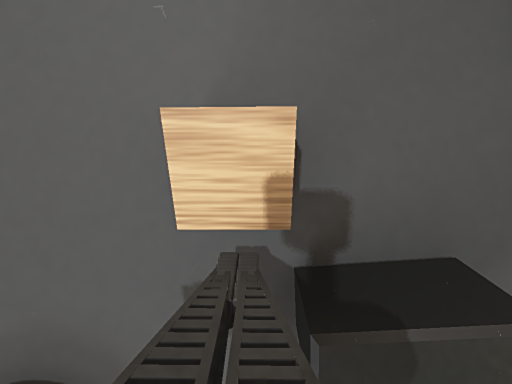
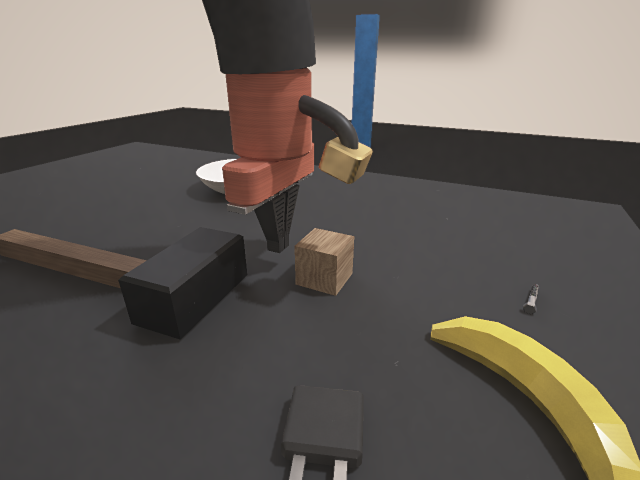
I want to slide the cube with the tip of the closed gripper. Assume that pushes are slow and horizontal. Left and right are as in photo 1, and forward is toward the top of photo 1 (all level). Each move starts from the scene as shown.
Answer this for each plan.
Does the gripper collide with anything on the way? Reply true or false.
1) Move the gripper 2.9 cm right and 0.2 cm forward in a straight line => false
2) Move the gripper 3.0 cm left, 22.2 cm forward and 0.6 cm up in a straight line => true
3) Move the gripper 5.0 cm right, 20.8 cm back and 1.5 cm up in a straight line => false
